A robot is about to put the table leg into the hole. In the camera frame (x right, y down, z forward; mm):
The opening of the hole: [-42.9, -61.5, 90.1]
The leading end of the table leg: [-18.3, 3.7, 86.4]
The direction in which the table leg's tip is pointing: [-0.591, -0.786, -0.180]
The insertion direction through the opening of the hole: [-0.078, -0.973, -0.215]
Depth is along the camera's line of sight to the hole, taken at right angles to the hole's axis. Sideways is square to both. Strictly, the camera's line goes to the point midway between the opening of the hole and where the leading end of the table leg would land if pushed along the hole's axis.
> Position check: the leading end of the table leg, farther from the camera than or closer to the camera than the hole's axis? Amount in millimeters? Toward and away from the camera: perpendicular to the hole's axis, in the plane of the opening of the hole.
Closer, 22.8 mm
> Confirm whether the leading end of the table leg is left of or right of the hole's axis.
Right
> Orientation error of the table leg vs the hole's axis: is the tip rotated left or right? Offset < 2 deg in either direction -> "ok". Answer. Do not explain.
Left
